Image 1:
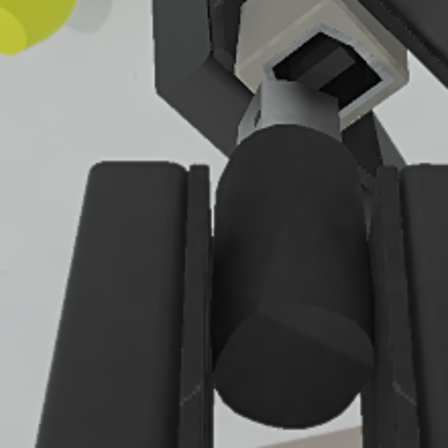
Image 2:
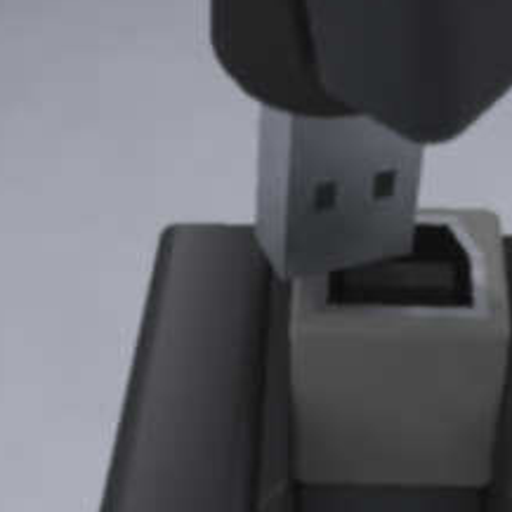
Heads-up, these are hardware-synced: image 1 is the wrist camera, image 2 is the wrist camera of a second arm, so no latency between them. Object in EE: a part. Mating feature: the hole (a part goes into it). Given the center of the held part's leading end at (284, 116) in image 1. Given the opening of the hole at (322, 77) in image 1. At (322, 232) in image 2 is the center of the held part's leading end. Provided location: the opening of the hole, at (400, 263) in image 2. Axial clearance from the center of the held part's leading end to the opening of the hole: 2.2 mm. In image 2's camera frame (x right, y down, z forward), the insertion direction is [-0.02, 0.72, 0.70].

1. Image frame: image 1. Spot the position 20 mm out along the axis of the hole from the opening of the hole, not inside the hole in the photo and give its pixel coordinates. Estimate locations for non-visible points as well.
(322, 200)
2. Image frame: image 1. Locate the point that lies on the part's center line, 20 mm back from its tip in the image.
(289, 239)
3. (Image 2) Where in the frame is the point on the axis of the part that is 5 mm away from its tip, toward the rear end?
(328, 162)
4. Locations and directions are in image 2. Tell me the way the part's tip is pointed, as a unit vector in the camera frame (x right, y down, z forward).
[-0.08, 0.71, 0.70]
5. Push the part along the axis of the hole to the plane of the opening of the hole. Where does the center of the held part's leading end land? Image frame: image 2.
(322, 261)
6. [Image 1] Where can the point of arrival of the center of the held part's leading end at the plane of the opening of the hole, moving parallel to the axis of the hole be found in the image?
(285, 104)
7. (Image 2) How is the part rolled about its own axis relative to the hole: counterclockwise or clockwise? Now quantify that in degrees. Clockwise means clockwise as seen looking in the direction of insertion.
24.2 degrees counterclockwise
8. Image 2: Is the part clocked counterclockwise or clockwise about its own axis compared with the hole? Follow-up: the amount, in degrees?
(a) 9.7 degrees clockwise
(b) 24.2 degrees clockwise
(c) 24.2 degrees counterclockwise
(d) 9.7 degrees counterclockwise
c
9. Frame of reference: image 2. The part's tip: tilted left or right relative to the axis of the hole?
Left
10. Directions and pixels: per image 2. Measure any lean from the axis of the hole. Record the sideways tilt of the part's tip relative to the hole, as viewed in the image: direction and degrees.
Left, 3.0°
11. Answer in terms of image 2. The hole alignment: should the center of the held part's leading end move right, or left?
Right
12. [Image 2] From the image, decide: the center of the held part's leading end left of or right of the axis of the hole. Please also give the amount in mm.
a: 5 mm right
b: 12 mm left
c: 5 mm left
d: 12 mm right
c
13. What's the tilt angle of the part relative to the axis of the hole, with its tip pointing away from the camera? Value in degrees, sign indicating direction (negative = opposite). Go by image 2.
0.2
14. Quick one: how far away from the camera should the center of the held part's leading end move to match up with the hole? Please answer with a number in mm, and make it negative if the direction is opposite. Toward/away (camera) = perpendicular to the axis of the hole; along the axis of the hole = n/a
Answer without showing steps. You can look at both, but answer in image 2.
0
